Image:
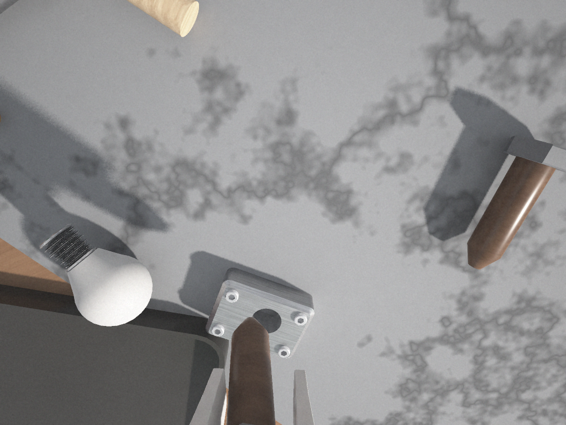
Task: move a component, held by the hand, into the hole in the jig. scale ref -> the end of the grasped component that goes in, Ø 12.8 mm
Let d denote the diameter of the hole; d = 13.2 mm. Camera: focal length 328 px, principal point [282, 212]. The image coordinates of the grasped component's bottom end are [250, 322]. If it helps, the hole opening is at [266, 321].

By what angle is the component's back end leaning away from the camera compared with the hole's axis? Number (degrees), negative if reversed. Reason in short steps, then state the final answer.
Leading end at [250, 322]
30 mm back along its center line: [250, 396]
If it were straight, that would be at [239, 393]
The difference has a component of 3.2 px away from the camera
At about 2.62 px/mm, that's 3.2 / 2.62 = 1.2 mm
Its back end leans asin(1.2 / 30) = 2° that way, so its leading end points toward the camera
Answer: 2
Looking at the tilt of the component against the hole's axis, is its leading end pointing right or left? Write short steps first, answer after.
Leading end at [250, 322]
30 mm back along its center line: [250, 396]
If it were straight, that would be at [239, 393]
The difference has a component of 11.8 px right
At about 3.54 px/mm, that's 11.8 / 3.54 = 3.3 mm
Its back end leans asin(3.3 / 30) = 6° that way, so its leading end points left
Answer: left
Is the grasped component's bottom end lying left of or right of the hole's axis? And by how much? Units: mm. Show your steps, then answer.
Leading end at [250, 322], hole at [266, 321]
Gap along the axis ≈ 18.6 mm
Pushed straight in, it lands at [254, 292]
Its miss has a component of 14.7 px left
Scale that way ≈ 2.34 px/mm
Offset = 14.7 / 2.34 = 6.3 mm
Answer: 6.3 mm left
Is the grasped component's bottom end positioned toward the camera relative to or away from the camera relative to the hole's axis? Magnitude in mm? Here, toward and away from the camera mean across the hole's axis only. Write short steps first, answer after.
Leading end at [250, 322], hole at [266, 321]
Gap along the axis ≈ 18.6 mm
Pushed straight in, it lands at [254, 292]
Its miss has a component of 26.9 px toward the camera
Scale that way ≈ 1.95 px/mm
Offset = 26.9 / 1.95 = 13.8 mm
Answer: 13.8 mm toward
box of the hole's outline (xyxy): [251, 308, 281, 333]
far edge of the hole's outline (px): [264, 333]
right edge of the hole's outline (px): [281, 322]
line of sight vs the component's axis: 42°
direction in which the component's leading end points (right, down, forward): [-0.10, -0.40, 0.91]
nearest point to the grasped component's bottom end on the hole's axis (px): [263, 353]
